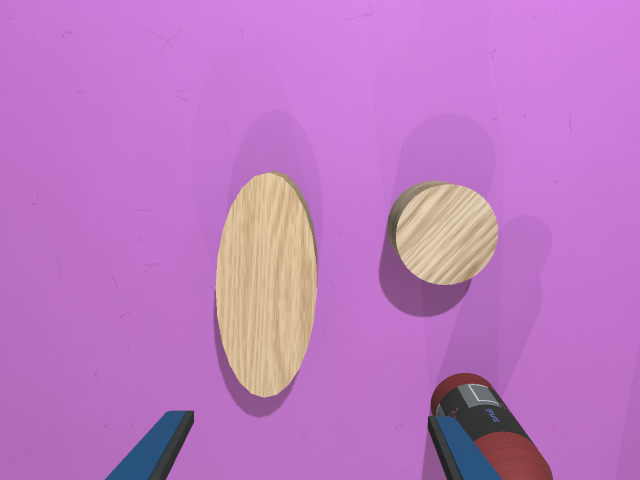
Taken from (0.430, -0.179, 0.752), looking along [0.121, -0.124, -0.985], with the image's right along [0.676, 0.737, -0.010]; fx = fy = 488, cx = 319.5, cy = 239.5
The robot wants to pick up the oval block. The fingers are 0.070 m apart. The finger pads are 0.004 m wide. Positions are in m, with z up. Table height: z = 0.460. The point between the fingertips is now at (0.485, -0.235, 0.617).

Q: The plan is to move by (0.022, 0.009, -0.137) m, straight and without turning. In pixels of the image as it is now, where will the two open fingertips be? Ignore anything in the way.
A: (293, 307) and (414, 310)

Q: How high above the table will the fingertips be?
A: 0.020 m

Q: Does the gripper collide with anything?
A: Yes.

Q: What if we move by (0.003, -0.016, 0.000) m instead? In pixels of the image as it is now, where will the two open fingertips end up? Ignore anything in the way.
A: (165, 455) and (394, 461)

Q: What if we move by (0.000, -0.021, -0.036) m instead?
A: (179, 401) and (364, 405)

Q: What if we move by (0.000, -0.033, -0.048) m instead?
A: (167, 404) and (340, 408)

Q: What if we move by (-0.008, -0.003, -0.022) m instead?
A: (188, 371) and (391, 375)
